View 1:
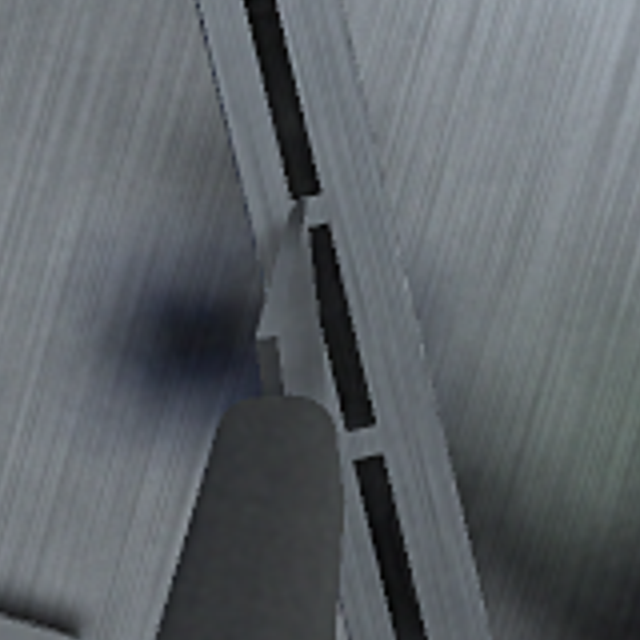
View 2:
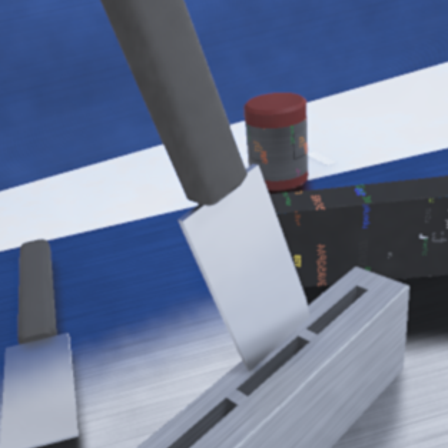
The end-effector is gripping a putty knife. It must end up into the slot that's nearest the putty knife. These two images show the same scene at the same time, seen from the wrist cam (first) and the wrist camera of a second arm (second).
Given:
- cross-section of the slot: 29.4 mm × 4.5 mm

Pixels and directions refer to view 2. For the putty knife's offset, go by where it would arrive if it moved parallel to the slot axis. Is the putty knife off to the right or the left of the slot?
It's off to the right.
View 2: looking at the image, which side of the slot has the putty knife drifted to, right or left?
right
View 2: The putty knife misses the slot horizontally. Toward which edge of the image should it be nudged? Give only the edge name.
left
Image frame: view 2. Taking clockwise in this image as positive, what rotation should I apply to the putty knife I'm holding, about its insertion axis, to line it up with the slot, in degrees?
-7°
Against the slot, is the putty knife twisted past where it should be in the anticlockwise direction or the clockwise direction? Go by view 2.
clockwise
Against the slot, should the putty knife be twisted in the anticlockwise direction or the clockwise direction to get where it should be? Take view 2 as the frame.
anticlockwise
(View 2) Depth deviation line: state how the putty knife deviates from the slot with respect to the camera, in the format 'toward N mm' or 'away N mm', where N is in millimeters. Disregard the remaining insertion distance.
away 6 mm
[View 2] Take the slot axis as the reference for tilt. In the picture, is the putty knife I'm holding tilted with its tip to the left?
No
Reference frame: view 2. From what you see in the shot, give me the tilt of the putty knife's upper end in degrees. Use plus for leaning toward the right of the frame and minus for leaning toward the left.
-14°
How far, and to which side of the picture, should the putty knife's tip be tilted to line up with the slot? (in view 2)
14° to the left
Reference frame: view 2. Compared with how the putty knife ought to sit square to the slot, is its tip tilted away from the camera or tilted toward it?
Away from the camera
